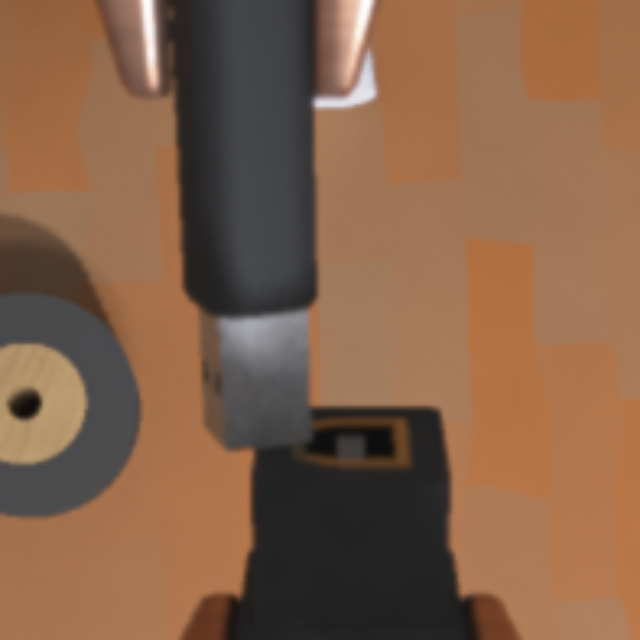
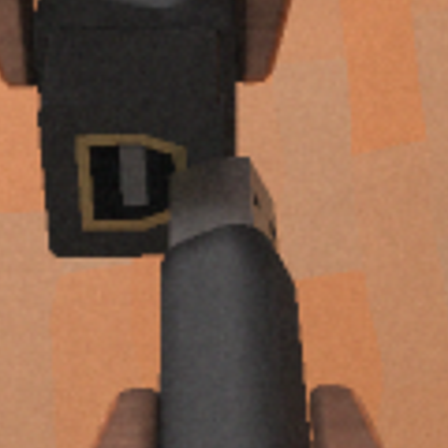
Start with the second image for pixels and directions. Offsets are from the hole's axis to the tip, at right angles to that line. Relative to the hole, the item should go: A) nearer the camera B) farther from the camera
A

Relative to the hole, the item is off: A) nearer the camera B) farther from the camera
B

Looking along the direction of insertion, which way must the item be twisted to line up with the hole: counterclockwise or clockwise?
clockwise

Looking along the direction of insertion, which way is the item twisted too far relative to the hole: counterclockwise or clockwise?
counterclockwise

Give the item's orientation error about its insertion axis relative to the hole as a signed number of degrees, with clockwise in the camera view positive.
-23°

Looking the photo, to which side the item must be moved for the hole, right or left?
Left

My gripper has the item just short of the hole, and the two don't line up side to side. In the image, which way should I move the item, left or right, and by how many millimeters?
Left, 8.3 mm

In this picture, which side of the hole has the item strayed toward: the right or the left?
It has strayed toward the right.
